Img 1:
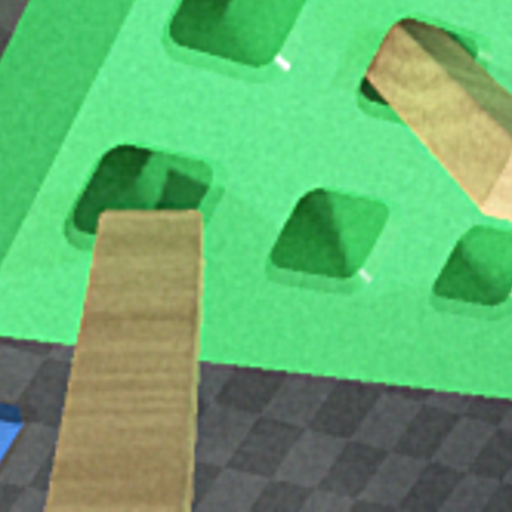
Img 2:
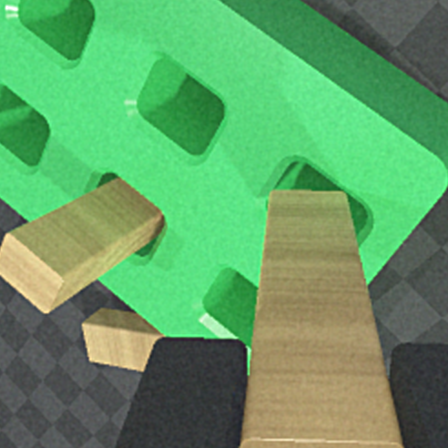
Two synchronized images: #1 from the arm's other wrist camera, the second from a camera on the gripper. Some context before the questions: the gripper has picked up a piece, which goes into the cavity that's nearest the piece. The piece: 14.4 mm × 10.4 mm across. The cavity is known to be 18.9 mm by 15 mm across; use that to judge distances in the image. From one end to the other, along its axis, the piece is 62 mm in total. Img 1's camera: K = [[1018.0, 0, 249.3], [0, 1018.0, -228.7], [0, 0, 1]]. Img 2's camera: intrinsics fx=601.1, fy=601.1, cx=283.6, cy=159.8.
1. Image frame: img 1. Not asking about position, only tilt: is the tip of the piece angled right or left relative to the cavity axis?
Right
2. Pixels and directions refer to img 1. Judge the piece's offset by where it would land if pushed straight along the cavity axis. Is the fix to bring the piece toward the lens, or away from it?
Toward the lens, 1.5 mm.
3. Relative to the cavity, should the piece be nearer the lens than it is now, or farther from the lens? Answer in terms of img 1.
Nearer
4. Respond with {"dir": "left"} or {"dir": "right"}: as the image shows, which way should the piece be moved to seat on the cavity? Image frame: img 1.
{"dir": "right"}
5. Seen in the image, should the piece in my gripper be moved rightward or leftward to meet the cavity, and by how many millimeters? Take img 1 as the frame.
Rightward, 1.4 mm
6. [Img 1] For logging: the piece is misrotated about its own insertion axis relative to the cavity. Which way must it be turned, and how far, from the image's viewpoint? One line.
clockwise 30 degrees
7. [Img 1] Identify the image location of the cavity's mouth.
(147, 203)
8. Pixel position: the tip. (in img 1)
(152, 240)
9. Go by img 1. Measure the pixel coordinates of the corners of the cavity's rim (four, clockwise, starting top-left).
(113, 146), (224, 172), (180, 257), (67, 237)
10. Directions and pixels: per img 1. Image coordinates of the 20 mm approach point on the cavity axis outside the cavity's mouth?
(191, 306)
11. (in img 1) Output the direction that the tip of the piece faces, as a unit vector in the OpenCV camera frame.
[0.00, -0.32, 0.95]
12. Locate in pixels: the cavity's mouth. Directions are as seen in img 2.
(312, 214)
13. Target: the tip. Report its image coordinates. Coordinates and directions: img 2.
(307, 216)
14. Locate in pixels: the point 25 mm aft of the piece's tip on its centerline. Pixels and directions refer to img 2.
(310, 283)
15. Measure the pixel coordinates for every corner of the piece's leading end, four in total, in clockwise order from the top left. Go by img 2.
(269, 189), (347, 191), (344, 242), (268, 241)
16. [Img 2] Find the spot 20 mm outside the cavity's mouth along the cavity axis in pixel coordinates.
(270, 258)
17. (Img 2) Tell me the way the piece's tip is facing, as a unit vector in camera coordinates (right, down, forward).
[0.02, -0.30, 0.95]
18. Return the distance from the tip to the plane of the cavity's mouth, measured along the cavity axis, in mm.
5.3 mm
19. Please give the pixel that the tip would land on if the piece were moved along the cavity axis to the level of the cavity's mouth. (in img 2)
(316, 206)
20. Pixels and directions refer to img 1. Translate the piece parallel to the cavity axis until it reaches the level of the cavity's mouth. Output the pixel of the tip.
(142, 215)
